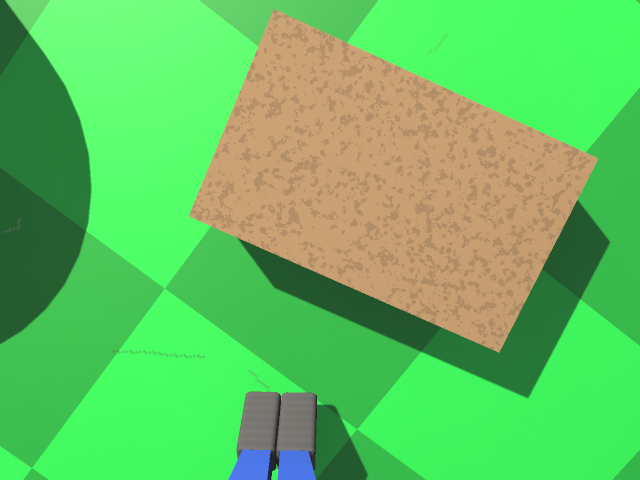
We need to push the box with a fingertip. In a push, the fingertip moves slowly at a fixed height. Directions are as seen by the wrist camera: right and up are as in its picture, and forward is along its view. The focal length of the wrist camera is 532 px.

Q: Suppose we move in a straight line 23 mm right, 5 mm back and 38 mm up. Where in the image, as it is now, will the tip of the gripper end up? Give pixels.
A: [381, 244]

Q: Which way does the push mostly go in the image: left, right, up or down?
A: up

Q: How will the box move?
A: It slides, and turns counterclockwise by about 15° (seen from above).

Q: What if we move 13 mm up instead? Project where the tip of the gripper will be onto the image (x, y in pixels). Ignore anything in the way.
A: [281, 347]

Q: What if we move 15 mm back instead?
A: [276, 424]
